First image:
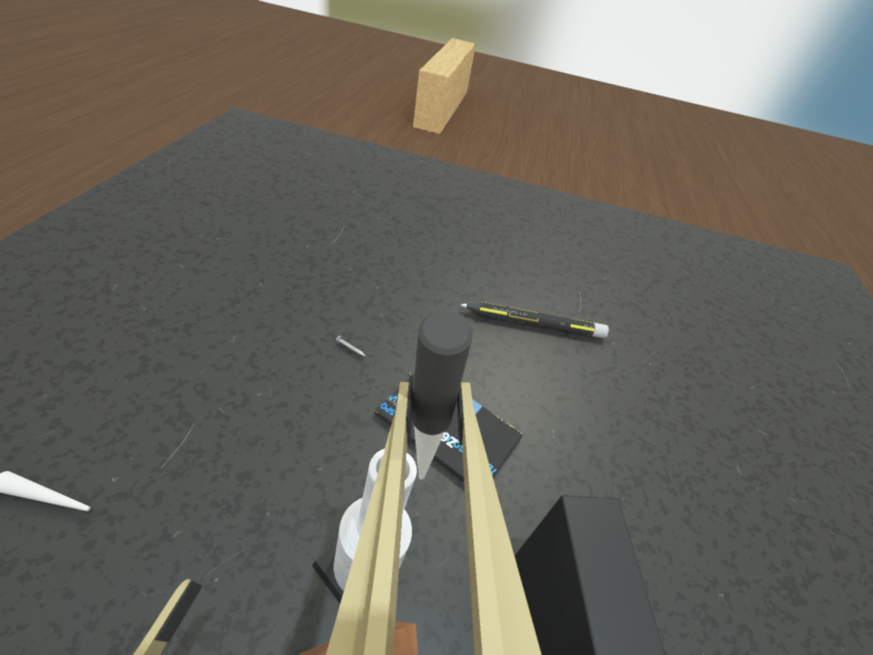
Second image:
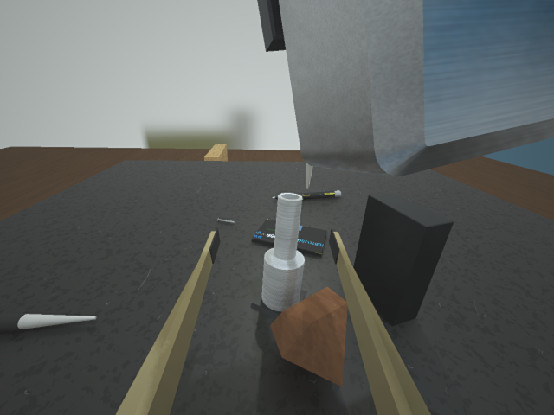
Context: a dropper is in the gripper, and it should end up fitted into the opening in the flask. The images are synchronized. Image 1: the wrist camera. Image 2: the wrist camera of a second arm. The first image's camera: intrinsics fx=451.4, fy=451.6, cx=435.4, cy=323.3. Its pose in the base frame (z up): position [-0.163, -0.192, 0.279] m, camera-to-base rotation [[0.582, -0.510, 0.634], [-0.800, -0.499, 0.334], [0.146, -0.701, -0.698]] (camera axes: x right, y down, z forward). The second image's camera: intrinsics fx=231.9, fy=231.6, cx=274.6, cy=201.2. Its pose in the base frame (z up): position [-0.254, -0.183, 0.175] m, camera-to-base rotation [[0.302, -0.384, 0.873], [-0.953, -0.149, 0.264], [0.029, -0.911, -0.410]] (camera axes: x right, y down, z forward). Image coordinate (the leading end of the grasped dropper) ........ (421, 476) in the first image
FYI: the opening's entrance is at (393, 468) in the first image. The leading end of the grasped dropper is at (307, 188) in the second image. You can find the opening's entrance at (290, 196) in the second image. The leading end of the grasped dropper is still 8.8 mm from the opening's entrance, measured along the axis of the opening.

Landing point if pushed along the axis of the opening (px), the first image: (417, 487)

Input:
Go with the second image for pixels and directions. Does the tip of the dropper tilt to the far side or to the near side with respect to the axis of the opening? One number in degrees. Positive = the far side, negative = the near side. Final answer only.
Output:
13

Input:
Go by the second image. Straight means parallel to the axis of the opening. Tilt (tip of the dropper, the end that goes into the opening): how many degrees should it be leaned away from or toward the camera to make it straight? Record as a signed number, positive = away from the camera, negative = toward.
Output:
-13°
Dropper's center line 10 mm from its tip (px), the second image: (308, 176)
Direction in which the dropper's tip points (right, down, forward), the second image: [-0.01, 0.84, 0.54]

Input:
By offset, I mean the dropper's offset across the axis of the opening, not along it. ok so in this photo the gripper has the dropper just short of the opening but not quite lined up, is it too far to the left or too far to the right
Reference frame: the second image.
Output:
too far to the right
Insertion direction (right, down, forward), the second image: [-0.07, 0.94, 0.33]
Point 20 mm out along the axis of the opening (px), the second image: (292, 172)
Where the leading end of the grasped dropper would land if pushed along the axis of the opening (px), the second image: (306, 198)

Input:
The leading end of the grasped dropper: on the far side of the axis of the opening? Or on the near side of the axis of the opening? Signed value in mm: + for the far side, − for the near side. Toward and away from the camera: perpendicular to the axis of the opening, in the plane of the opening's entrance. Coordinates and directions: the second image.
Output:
-2.3

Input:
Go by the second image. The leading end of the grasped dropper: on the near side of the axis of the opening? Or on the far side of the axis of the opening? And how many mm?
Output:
Near side, 2.3 mm
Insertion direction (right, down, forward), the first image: [-0.21, 0.74, 0.64]
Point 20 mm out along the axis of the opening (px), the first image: (400, 440)
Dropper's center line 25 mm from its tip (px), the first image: (425, 452)

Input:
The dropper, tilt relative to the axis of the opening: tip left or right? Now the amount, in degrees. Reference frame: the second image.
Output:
Right, 2°
